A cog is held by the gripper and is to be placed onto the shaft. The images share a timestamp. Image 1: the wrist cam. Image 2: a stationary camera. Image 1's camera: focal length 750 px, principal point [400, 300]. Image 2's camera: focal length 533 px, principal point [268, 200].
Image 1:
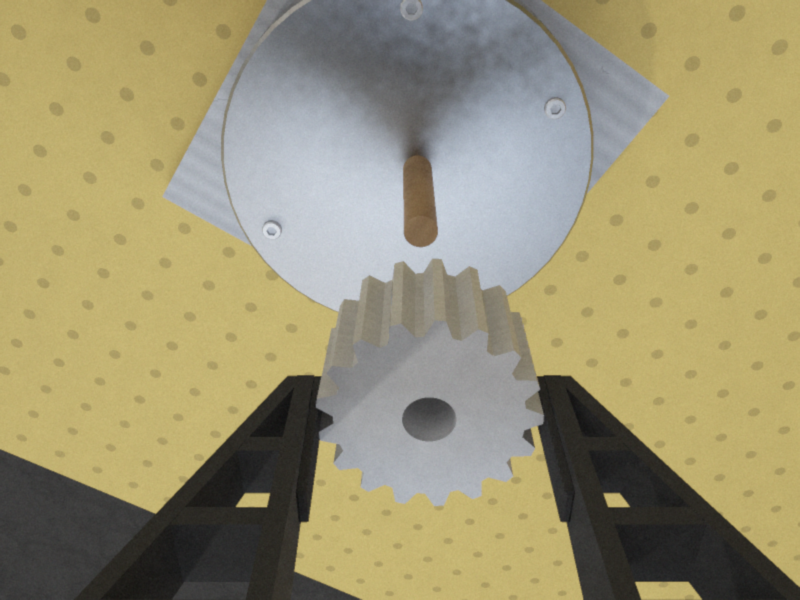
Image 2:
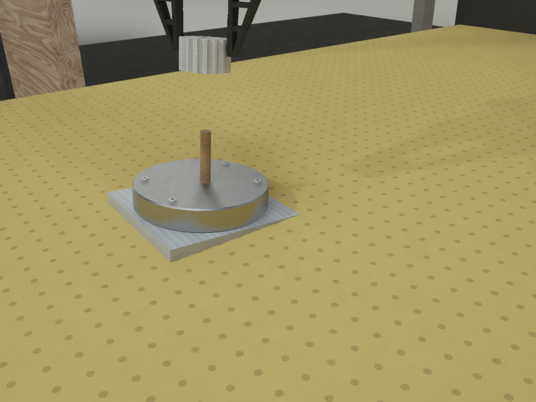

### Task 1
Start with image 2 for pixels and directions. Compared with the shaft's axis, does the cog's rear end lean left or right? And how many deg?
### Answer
0°
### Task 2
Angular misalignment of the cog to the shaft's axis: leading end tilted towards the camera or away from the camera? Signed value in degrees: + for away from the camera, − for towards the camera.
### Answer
-4
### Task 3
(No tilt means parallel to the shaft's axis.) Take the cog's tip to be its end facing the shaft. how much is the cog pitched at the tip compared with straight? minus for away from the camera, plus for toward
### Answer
+4°
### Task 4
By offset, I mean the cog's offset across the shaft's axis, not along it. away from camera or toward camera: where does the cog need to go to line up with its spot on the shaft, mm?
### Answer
away from camera, 1.7 mm
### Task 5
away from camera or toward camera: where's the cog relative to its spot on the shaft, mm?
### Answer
toward camera, 1.7 mm
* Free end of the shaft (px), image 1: [420, 231]
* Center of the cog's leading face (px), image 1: [427, 347]
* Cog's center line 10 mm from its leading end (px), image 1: [428, 382]
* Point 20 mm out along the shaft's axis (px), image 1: [423, 280]
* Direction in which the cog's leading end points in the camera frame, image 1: [0.02, -0.46, 0.89]
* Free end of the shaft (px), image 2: [205, 131]
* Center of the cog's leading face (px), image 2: [205, 70]
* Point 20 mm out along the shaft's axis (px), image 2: [205, 100]
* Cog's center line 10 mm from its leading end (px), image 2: [205, 53]
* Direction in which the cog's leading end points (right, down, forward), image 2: [-0.06, 0.94, 0.35]
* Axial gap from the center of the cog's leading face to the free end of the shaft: 38.4 mm
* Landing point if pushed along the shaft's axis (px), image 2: [204, 131]
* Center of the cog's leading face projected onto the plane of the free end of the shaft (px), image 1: [421, 239]
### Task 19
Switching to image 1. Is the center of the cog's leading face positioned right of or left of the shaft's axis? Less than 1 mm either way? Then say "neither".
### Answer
neither
